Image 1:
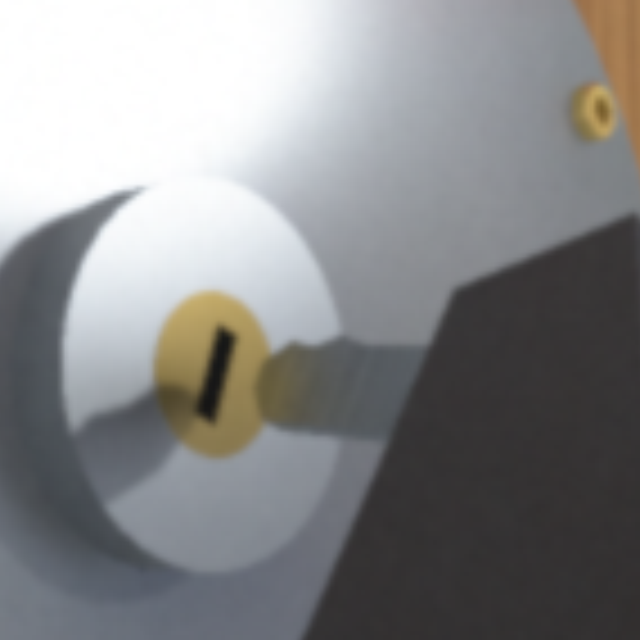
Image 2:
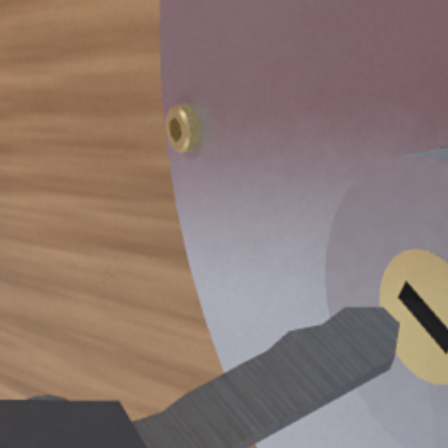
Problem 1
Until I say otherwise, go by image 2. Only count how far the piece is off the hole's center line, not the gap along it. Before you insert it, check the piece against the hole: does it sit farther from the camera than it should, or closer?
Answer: Closer
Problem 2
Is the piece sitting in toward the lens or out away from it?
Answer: in
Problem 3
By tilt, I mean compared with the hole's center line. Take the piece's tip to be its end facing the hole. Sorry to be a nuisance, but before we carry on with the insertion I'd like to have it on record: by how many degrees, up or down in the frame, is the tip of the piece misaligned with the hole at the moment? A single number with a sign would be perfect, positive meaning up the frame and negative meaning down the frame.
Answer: +13°
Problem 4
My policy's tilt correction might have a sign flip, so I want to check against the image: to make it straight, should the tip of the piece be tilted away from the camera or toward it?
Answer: The tip should be tilted away from the camera.
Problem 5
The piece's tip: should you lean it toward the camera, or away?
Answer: away
